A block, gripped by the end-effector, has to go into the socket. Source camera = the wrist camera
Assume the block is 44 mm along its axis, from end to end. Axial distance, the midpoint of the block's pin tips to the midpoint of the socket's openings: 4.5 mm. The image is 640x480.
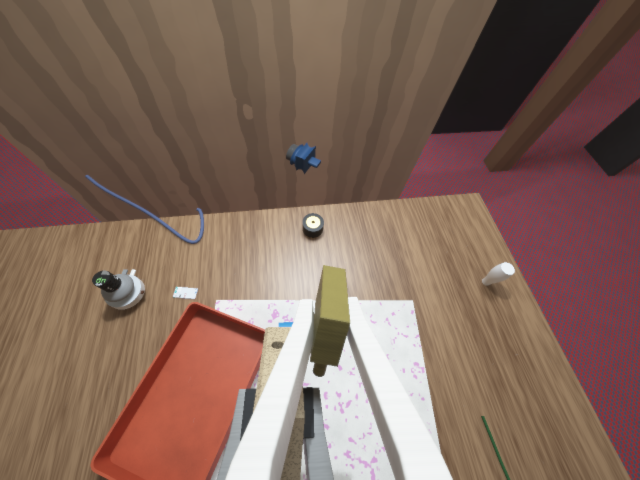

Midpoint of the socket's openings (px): [276, 362]
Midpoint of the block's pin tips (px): [319, 349]
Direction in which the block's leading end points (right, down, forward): [-0.18, 0.90, 0.39]
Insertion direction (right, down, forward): [-0.07, 0.97, 0.25]
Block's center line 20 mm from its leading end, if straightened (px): [322, 320]
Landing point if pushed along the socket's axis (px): [319, 356]

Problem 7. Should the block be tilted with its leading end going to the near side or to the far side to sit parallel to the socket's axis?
Near side

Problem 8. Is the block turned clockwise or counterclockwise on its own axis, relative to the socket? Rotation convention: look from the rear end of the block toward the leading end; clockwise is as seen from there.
Clockwise

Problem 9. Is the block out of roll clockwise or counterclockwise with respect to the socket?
Clockwise

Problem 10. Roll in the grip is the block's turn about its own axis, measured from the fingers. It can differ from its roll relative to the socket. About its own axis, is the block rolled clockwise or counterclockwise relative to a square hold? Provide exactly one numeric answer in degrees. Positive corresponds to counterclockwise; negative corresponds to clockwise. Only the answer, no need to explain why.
-2

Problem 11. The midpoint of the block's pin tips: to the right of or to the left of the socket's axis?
Right

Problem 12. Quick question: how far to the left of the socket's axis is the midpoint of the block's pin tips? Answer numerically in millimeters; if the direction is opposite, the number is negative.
-25.1

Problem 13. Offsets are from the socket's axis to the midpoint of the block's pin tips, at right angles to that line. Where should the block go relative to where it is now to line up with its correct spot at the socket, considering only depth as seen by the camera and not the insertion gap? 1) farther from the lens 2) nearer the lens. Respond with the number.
2

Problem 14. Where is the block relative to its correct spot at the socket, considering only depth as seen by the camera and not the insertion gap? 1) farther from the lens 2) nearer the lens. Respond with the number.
1
